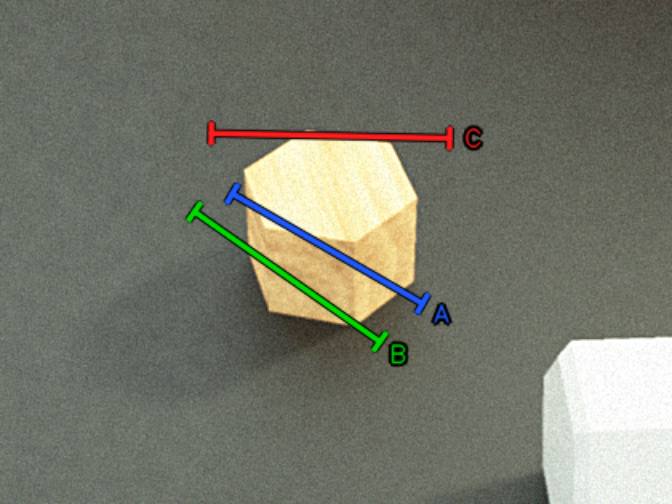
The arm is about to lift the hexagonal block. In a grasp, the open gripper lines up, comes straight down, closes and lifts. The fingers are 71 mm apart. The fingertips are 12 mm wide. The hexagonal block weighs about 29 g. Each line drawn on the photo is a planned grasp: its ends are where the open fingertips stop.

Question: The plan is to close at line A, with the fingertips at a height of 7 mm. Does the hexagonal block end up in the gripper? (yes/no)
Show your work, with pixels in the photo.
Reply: Open fingertips: (232, 193) and (422, 303)
Way in: clear.
The fingers overlap it by 24 mm from their tips.
Width at the pads: 42 mm
Once gripped, the pads press on it head-on.
Weight: about 29 g
Center of mass: (330, 226), 0 mm horizontally from the middle of where it's gripped
The pads can hold that.
Answer: yes
